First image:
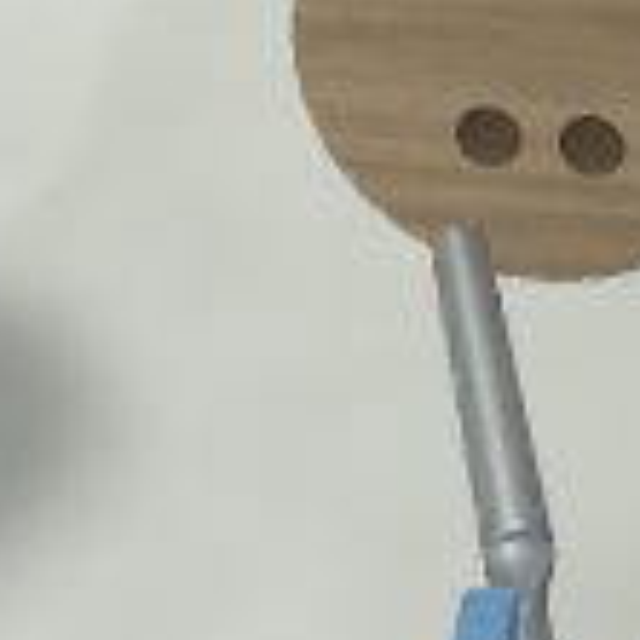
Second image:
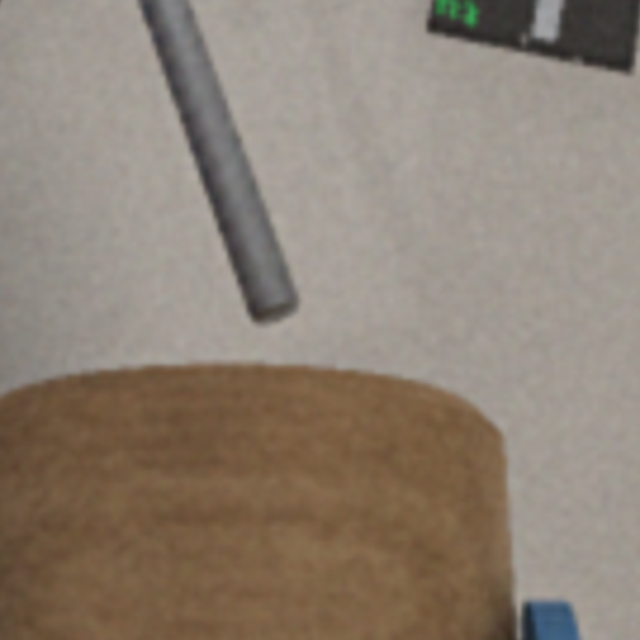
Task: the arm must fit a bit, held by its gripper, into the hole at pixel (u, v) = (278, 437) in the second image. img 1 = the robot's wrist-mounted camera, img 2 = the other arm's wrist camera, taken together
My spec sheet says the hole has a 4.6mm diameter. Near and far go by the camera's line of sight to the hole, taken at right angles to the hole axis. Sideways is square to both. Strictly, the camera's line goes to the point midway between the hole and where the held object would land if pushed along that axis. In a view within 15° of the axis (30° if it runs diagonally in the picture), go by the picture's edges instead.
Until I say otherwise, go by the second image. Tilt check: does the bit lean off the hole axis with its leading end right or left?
Right
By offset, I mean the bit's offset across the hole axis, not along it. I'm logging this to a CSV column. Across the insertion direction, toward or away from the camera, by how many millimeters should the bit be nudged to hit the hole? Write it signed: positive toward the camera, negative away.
3.1
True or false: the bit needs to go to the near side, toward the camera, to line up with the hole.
True
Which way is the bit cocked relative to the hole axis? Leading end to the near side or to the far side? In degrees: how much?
1 deg to the far side
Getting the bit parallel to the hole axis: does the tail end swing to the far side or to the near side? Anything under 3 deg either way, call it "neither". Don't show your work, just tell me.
neither
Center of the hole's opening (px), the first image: (488, 136)
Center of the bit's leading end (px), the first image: (459, 249)
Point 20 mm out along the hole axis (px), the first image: (406, 317)
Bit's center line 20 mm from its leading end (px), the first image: (500, 455)
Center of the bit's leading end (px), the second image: (278, 316)
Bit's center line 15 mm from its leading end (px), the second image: (207, 120)
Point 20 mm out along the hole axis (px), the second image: (280, 139)
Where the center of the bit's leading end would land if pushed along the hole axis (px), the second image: (277, 446)
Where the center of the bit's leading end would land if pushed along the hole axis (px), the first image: (491, 177)
